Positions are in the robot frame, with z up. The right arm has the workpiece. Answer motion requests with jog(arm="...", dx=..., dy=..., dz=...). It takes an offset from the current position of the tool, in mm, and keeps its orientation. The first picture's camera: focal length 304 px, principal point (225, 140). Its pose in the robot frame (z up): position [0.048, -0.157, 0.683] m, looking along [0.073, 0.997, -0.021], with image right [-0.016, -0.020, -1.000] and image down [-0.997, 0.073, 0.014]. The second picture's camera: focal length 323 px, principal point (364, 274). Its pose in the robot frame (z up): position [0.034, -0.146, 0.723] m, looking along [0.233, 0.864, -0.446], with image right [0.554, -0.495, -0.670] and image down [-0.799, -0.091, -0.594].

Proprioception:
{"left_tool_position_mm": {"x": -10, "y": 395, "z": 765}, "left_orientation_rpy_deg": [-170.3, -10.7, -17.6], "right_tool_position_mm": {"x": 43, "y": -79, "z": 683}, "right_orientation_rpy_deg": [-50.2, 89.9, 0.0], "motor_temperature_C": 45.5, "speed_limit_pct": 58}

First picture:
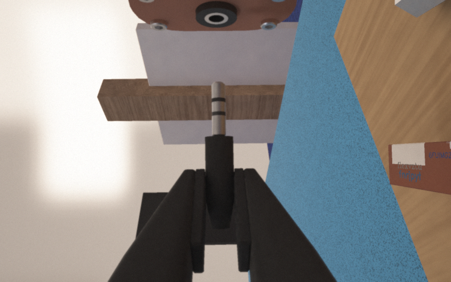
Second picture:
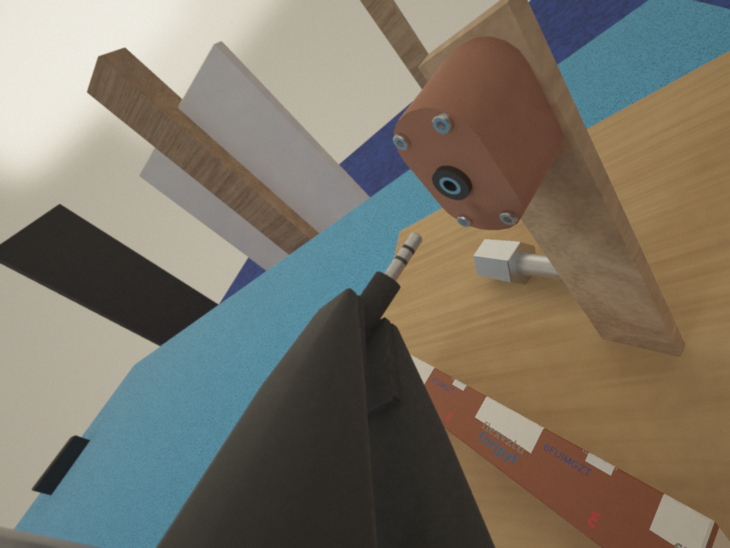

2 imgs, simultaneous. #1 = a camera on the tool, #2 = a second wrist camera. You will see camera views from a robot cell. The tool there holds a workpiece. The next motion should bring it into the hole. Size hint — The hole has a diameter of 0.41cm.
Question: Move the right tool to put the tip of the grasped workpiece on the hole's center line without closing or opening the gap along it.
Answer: jog(arm="right", dx=0, dy=0, dz=0)
